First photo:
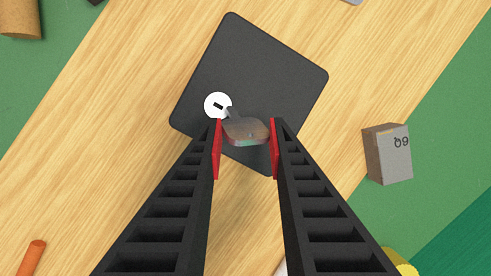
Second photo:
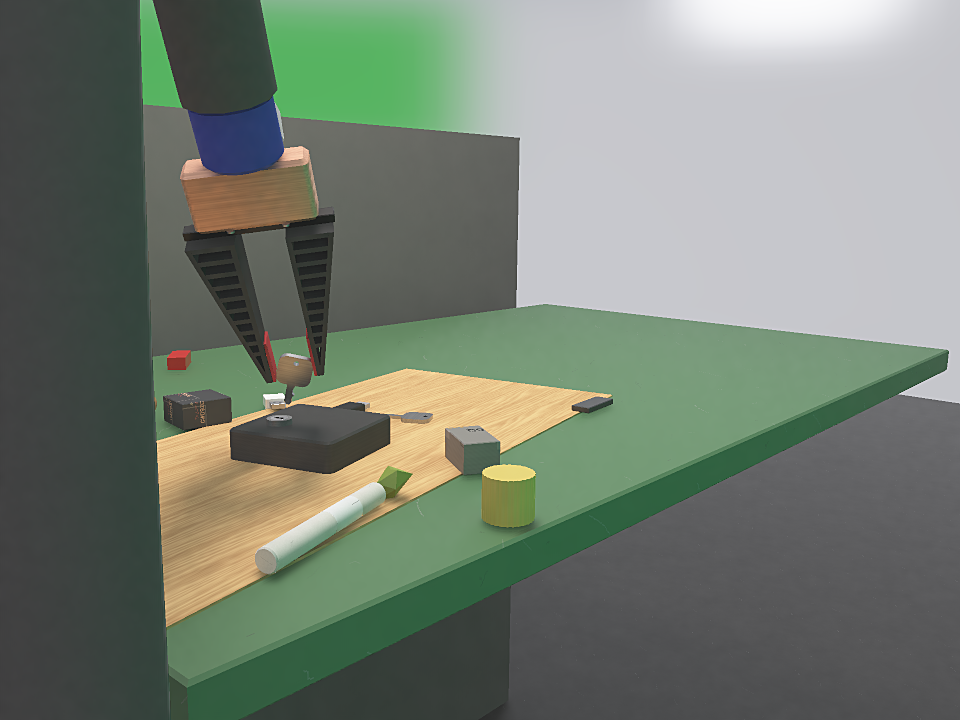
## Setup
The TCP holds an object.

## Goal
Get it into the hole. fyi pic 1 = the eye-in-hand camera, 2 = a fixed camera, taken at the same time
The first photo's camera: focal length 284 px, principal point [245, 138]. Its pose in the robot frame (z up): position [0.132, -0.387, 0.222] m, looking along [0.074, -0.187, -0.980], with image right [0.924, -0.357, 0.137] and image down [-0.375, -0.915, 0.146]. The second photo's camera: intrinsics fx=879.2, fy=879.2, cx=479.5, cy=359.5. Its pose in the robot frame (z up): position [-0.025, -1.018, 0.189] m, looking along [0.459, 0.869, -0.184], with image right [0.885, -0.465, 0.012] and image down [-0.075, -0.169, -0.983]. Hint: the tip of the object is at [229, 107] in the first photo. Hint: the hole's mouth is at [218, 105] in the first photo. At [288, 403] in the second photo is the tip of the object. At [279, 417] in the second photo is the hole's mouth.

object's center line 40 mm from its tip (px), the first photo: [251, 139]
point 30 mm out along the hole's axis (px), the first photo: [220, 107]
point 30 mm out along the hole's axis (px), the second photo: [278, 377]
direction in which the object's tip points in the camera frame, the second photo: [-0.28, 0.80, 0.53]
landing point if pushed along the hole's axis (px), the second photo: [288, 417]
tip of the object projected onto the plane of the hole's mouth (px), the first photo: [227, 106]
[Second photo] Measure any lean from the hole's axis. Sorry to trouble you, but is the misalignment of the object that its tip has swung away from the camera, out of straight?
Yes
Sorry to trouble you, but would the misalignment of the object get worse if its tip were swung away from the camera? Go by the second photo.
Yes
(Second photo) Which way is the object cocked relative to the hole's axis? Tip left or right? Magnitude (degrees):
left, 10 degrees
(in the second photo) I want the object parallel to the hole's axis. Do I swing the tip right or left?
right
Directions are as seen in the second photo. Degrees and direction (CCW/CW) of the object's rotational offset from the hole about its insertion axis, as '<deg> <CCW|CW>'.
29 CCW
